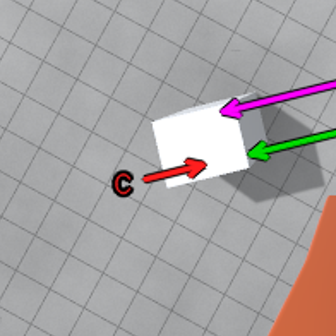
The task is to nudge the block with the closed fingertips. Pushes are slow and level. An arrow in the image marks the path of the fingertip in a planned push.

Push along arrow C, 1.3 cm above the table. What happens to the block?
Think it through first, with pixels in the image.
The push goes from (145, 179) to (202, 165).
In the image, it goes mostly right.
The center of mass is at (215, 135).
The push's line passes below the center of mass.
Pushing right, below the center of mass, turns it counterclockwise.
Answer: It slides, and turns counterclockwise by about 30° (seen from above).
